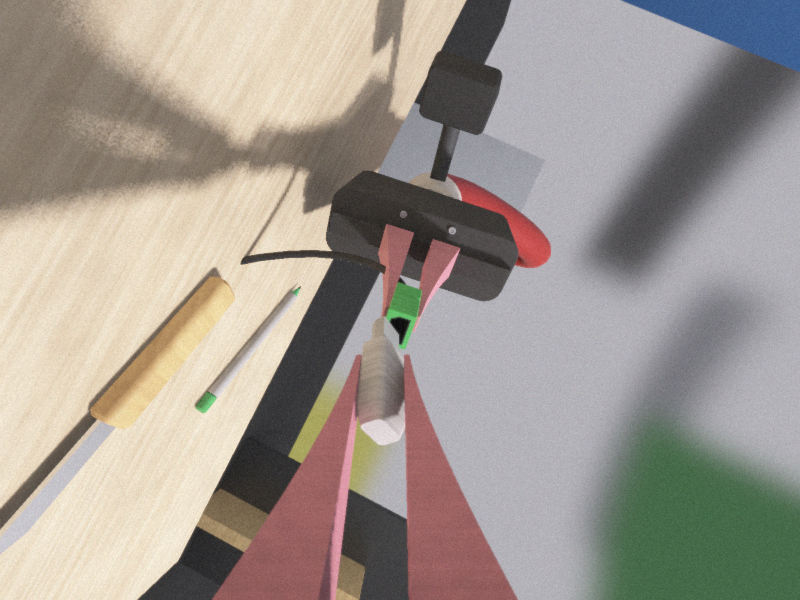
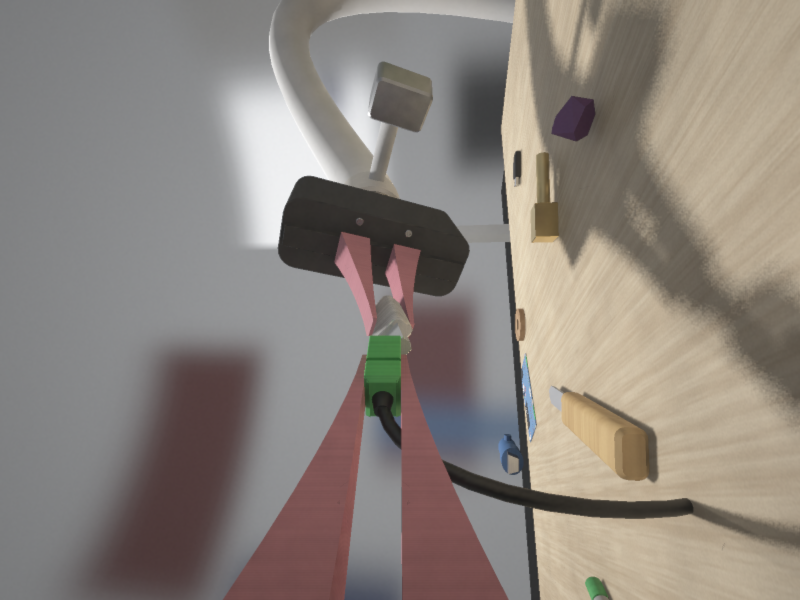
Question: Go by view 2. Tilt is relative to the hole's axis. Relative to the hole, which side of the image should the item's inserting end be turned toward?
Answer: Left
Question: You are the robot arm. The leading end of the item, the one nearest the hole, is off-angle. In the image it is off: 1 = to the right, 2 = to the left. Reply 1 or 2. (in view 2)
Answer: 1
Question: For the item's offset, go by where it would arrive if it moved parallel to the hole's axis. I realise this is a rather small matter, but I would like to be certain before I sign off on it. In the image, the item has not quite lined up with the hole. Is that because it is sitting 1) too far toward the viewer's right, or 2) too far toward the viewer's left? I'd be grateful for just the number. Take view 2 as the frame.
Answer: 1
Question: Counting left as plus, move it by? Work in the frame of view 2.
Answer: 5 mm
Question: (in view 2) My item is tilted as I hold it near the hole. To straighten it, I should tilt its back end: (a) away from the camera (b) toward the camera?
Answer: b
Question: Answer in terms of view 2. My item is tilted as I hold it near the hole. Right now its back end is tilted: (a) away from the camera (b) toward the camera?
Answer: a
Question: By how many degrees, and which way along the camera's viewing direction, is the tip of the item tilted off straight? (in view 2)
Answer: 6° toward the camera
